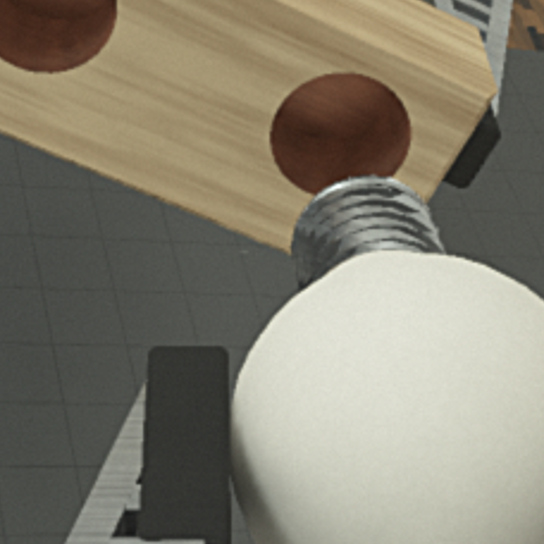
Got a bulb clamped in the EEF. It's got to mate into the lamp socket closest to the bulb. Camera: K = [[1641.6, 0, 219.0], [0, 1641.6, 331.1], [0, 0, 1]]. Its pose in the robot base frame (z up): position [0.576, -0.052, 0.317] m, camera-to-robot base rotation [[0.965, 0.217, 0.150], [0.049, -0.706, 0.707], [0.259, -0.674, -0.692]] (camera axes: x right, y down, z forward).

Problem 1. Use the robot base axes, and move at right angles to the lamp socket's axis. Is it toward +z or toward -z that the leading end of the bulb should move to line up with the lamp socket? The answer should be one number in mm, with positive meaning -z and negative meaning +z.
2
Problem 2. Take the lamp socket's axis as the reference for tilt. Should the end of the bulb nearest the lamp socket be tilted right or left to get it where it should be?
right
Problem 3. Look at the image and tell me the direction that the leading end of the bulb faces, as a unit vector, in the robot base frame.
[-0.06, 0.98, -0.21]
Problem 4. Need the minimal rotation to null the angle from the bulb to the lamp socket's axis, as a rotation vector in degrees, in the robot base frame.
[1, -1, -3]
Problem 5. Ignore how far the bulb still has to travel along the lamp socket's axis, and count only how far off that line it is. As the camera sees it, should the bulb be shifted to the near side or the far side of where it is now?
the far side
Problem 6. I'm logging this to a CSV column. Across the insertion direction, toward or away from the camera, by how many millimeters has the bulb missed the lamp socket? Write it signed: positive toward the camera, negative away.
2
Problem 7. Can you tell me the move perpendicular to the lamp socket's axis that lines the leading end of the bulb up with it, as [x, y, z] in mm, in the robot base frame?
[-0.1, -0.4, -1.9]
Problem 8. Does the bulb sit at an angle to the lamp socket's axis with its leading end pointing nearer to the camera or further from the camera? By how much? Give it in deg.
Nearer, 1°
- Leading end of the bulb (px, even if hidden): (362,236)
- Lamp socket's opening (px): (340,137)
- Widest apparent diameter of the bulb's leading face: 135 px
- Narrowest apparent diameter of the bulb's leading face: 113 px
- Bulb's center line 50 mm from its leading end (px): (436,523)
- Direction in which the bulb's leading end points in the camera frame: [-0.06, -0.56, 0.83]
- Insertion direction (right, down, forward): [0.00, -0.56, 0.83]
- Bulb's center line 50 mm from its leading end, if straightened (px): (404,523)
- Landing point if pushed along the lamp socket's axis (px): (346,124)
